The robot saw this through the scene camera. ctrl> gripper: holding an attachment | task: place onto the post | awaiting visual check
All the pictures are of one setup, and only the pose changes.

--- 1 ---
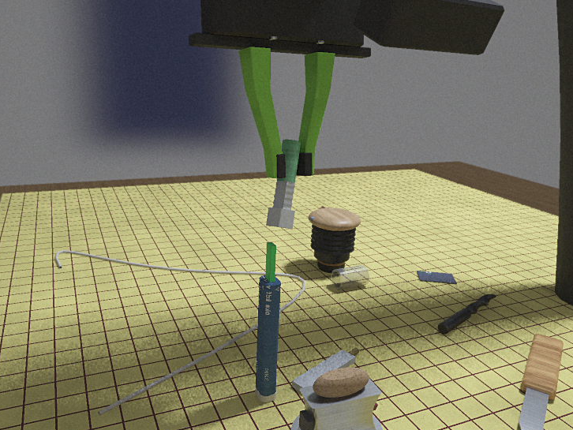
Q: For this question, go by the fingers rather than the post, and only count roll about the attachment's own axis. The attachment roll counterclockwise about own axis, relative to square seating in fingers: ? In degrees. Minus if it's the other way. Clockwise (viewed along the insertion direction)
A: +1.5
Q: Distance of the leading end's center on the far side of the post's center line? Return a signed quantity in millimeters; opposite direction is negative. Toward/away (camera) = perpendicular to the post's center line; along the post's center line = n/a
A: +2
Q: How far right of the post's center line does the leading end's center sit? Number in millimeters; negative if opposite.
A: +4
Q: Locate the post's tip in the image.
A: (271, 244)
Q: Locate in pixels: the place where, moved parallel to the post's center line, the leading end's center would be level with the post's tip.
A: (278, 243)
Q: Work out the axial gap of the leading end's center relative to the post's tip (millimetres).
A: 11

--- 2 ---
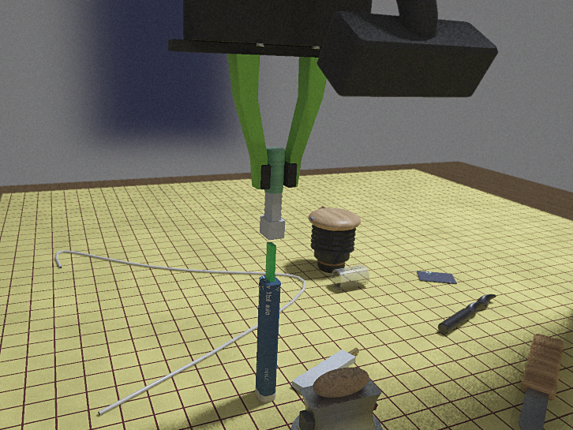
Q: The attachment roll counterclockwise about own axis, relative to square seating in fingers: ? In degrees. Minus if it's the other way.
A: 0.0
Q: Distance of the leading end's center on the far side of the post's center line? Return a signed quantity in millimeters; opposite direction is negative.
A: 0
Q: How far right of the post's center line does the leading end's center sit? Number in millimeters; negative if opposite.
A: 0
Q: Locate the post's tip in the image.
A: (271, 244)
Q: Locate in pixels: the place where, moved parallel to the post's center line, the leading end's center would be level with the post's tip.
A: (271, 244)
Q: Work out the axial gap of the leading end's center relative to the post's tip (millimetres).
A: 6

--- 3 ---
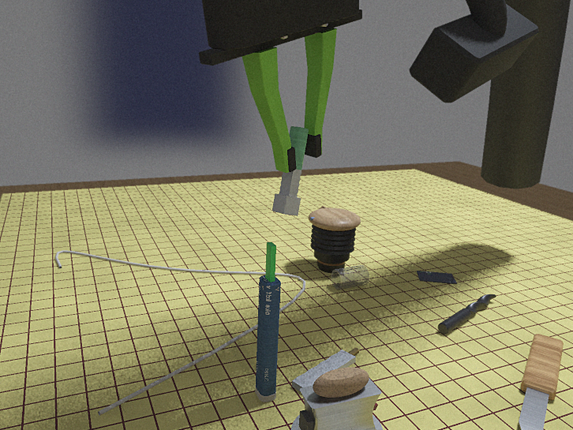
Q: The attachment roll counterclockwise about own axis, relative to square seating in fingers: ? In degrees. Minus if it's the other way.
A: -14.3
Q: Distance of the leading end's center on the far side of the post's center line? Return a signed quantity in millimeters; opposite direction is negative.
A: +9
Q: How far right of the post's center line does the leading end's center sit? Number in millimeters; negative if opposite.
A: +8
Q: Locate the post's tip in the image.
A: (271, 244)
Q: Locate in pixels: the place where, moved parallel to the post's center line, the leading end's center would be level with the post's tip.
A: (283, 239)
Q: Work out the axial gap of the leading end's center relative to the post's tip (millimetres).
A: 18

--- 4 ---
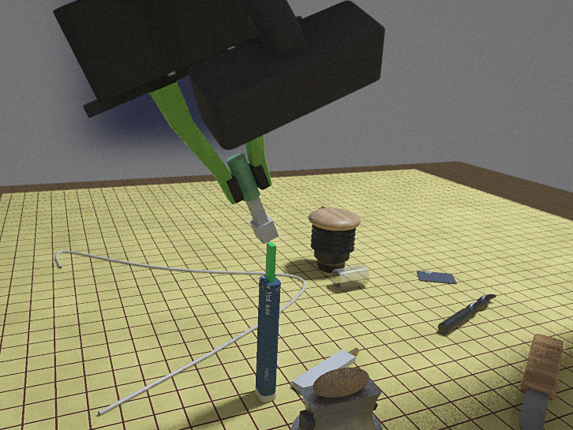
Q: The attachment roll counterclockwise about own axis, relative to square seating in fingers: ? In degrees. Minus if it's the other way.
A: 0.0
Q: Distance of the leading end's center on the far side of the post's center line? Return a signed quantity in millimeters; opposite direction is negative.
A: -3
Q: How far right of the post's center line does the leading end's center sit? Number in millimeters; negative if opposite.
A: -3
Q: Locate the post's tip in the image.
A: (271, 244)
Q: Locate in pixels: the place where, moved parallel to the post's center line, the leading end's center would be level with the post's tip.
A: (266, 245)
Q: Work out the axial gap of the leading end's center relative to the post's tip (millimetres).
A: 6

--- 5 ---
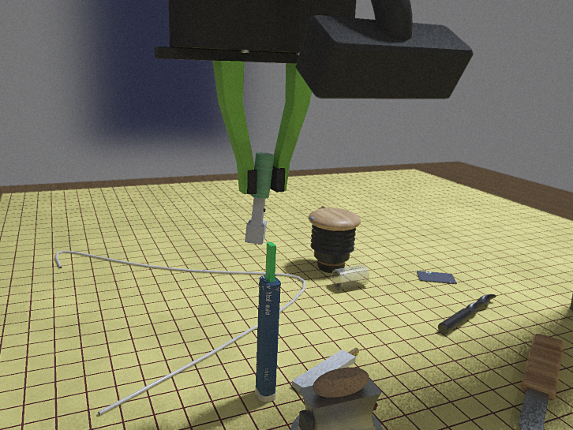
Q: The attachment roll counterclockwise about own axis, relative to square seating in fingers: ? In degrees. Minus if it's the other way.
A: -30.2
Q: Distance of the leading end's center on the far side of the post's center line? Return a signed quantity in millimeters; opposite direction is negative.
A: +1
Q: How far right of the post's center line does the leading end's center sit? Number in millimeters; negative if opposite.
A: -11
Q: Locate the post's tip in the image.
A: (271, 244)
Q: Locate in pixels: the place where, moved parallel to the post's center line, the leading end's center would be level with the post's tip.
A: (254, 243)
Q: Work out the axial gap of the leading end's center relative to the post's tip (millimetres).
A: 2

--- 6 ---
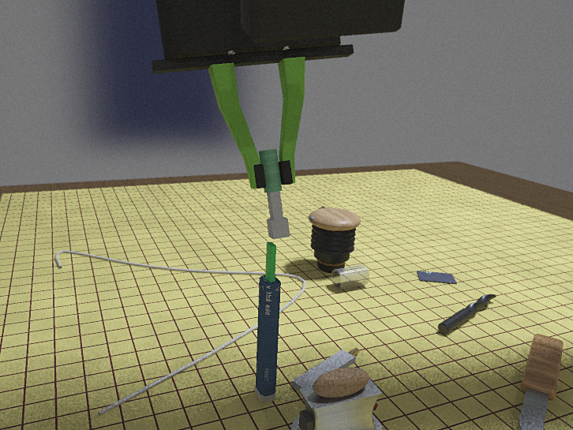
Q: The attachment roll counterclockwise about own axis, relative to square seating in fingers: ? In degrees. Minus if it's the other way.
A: -2.0
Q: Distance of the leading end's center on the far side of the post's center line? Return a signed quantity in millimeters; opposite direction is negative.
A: +2
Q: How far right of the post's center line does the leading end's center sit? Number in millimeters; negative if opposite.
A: +5
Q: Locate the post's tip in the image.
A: (271, 244)
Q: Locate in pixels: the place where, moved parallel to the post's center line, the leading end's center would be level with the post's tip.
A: (279, 243)
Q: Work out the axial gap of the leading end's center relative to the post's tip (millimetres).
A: 4

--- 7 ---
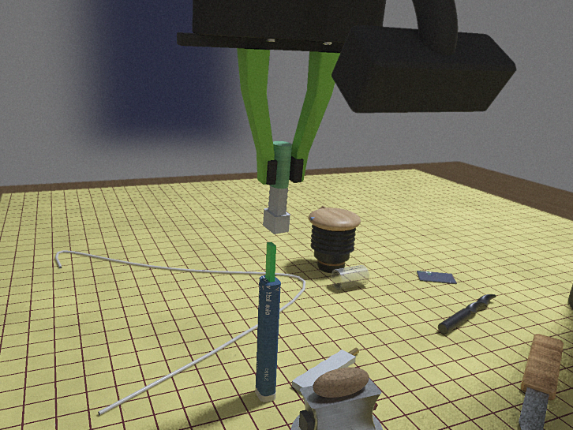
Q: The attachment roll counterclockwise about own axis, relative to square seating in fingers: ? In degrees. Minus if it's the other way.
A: +5.5
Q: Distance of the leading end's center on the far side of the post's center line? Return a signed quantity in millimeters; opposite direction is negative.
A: +2
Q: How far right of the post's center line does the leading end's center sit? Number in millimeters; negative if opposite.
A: +2
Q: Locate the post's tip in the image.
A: (271, 244)
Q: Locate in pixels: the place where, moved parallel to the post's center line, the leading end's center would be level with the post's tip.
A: (275, 242)
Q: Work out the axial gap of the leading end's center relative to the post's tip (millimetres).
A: 10

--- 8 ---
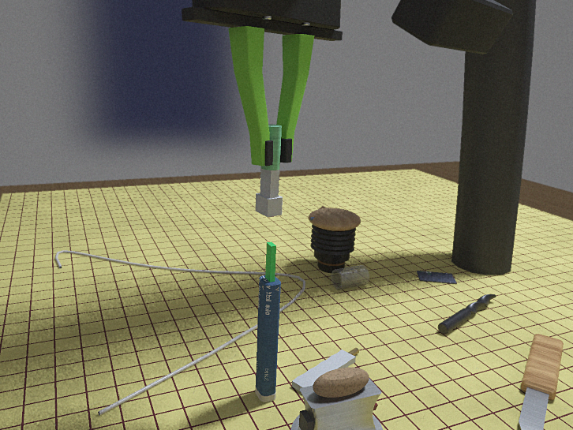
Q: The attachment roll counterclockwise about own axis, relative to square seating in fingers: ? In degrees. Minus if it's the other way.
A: -15.3
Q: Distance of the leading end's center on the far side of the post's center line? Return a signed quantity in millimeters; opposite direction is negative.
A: +5
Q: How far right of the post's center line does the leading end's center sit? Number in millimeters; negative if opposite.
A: -3
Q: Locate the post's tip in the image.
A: (271, 244)
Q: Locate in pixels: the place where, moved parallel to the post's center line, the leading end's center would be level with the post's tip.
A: (267, 241)
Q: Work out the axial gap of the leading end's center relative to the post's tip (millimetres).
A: 19
